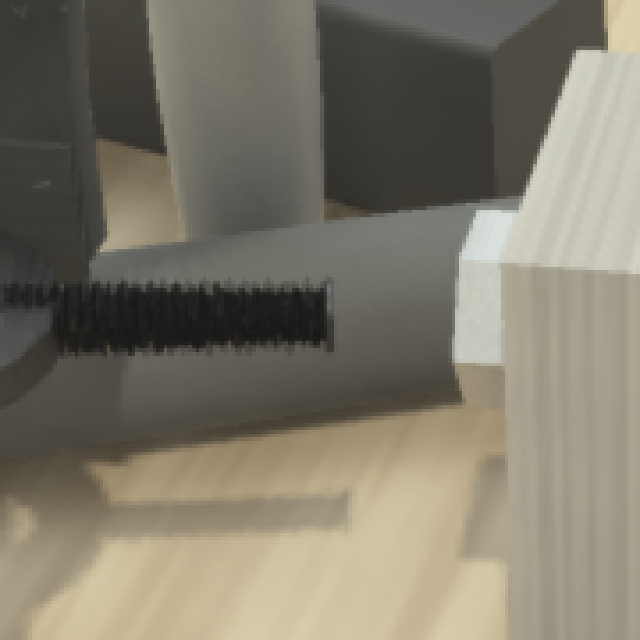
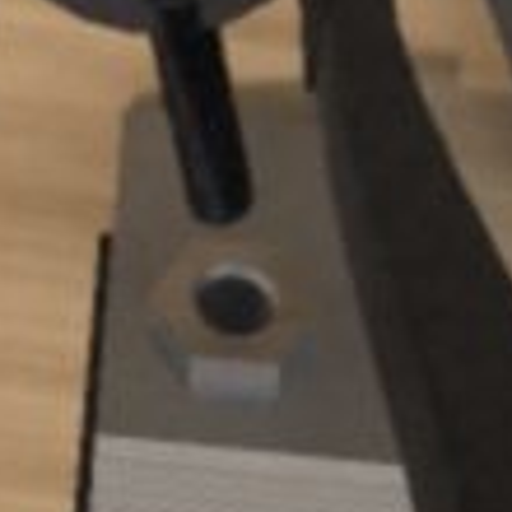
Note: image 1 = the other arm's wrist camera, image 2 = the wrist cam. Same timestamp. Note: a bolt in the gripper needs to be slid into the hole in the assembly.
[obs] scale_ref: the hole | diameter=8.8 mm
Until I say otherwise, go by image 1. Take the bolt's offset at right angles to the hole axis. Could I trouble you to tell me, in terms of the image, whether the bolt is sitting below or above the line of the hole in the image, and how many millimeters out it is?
Below, 1.9 mm
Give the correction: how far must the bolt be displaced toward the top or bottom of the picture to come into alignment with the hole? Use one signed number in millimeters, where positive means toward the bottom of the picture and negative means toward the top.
-1.9 mm
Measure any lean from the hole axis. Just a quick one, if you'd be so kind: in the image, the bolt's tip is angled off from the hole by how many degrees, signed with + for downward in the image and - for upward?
-5°
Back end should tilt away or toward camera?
away
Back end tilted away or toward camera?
toward
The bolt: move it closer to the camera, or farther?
Farther
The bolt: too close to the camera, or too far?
Too close
